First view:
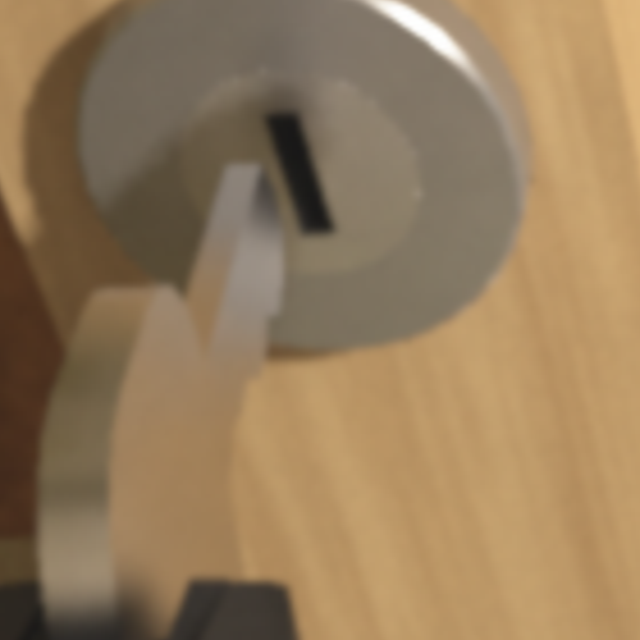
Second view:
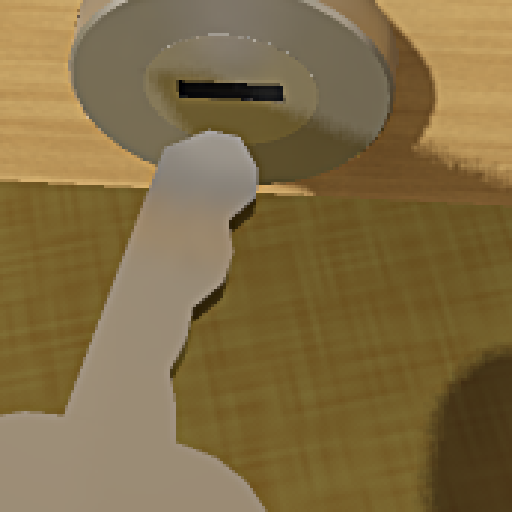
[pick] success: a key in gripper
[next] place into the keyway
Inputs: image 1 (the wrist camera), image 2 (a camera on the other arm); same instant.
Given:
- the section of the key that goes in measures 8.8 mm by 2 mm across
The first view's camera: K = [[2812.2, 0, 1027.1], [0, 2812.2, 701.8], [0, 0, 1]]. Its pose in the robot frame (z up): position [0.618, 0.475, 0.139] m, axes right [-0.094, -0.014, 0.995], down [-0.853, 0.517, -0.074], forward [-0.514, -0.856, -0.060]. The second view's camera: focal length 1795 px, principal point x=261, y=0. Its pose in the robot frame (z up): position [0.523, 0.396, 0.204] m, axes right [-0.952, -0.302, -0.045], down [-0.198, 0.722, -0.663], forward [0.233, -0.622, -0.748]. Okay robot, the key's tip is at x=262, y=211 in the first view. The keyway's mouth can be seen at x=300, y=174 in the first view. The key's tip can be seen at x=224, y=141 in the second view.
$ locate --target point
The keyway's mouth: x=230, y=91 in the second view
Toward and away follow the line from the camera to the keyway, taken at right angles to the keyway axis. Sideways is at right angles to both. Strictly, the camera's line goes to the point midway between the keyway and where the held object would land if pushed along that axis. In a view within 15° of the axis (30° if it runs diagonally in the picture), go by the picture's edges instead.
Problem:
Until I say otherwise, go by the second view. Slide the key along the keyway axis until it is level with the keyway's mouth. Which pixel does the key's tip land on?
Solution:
x=229, y=102
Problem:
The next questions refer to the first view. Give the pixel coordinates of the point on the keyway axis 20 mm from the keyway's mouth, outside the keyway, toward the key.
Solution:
x=237, y=365
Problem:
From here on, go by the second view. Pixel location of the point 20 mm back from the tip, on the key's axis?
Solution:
x=159, y=330
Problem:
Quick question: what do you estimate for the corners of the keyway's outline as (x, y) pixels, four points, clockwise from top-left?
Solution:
x=176, y=80, x=282, y=85, x=283, y=102, x=178, y=97
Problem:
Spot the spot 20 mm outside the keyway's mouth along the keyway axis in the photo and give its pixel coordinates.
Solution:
x=202, y=293
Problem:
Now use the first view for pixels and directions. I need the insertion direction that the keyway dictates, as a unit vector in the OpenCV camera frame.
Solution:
[-0.01, -0.68, 0.73]
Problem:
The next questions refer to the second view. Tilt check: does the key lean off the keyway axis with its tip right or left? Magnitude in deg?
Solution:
8° right
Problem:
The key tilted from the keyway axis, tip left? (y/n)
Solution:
No
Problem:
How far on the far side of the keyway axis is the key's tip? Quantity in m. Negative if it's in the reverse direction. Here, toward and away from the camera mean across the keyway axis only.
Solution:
0.0016
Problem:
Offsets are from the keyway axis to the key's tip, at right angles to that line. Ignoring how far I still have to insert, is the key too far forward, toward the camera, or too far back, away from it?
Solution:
It's too far back.
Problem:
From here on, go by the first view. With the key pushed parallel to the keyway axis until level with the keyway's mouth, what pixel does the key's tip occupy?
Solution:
x=274, y=174
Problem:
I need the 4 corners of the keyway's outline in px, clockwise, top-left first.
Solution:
x=262, y=113, x=298, y=110, x=337, y=233, x=302, y=236
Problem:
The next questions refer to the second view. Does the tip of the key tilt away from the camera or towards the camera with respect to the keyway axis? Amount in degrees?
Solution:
5° away
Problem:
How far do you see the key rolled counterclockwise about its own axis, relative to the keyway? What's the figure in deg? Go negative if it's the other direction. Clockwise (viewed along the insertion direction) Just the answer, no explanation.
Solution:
-5
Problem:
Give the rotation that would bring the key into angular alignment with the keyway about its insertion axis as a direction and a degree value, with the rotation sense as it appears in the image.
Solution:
anticlockwise 5 deg
